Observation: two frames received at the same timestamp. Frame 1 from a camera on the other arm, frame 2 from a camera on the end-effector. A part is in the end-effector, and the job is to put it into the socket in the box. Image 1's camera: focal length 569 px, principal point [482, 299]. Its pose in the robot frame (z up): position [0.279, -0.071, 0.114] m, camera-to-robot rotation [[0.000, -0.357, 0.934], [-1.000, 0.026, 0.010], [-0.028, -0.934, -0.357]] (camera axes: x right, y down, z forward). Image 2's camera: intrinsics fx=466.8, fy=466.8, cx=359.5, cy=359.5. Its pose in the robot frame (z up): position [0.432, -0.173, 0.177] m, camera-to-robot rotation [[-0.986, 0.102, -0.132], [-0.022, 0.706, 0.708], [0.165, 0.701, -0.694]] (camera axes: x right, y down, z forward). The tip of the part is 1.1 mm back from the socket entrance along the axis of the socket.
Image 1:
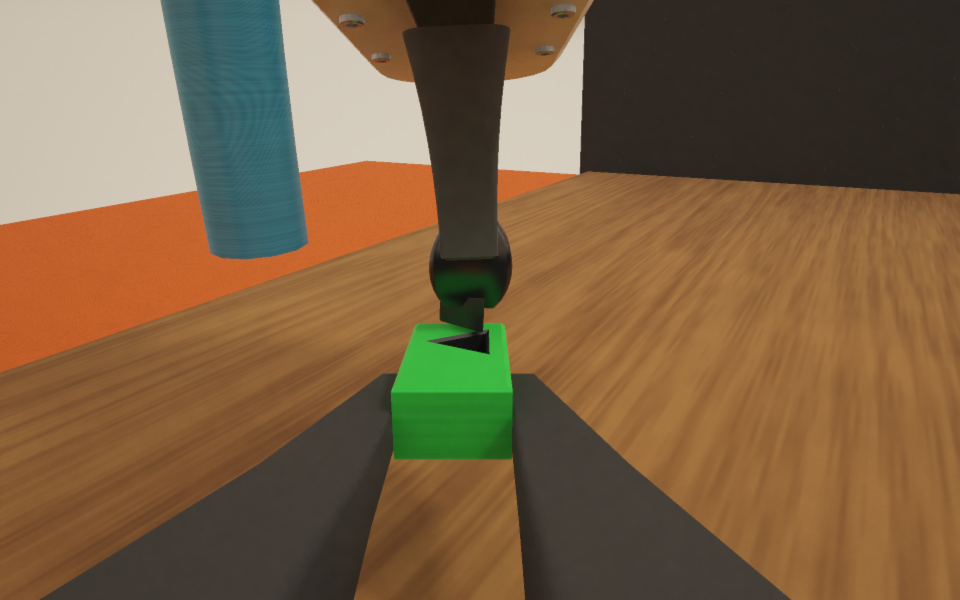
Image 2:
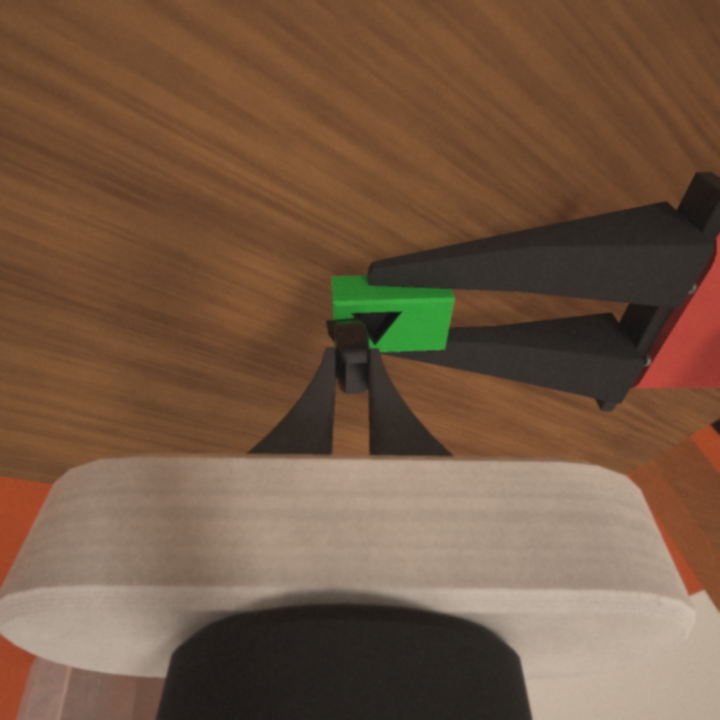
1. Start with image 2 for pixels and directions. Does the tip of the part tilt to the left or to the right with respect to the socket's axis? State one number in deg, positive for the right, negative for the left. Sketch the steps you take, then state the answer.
Tip at [344, 327]
20 mm back along its center line: [353, 365]
If it were straight, that would be at [347, 367]
The difference has a component of 5.7 px to the right
At about 3.17 px/mm, that's 5.7 / 3.17 = 1.8 mm
Its back end leans asin(1.8 / 20) = 5° that way, so its tip points to the left
=> -5

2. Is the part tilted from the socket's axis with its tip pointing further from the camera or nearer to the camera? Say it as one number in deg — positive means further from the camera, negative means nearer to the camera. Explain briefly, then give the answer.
Tip at [344, 327]
20 mm back along its center line: [353, 365]
If it were straight, that would be at [347, 367]
The difference has a component of 1.7 px nearer to the camera
At about 2.27 px/mm, that's 1.7 / 2.27 = 0.7 mm
Its back end leans asin(0.7 / 20) = 2° that way, so its tip points further from the camera
=> 2

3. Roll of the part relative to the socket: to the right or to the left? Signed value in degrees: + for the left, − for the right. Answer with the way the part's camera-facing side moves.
0

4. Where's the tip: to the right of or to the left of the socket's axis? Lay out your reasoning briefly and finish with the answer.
Tip at [344, 327], socket at [376, 323]
Gap along the axis ≈ 1.1 mm
Pushed straight in, it lands at [344, 325]
Its miss has a component of 31.6 px to the left
Scale that way ≈ 2.87 px/mm
Offset = 31.6 / 2.87 = 11.0 mm
=> left

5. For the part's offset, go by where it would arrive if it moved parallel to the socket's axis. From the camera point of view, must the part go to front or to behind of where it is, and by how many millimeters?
To behind, 1.1 mm

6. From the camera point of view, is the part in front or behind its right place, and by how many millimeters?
In front, 1.1 mm
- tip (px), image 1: [468, 322]
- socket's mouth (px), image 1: [467, 341]
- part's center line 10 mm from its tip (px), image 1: [470, 286]
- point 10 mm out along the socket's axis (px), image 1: [467, 301]
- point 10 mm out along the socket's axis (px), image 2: [379, 342]
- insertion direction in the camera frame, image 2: [-0.07, -0.69, 0.72]
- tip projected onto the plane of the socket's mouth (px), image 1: [468, 326]
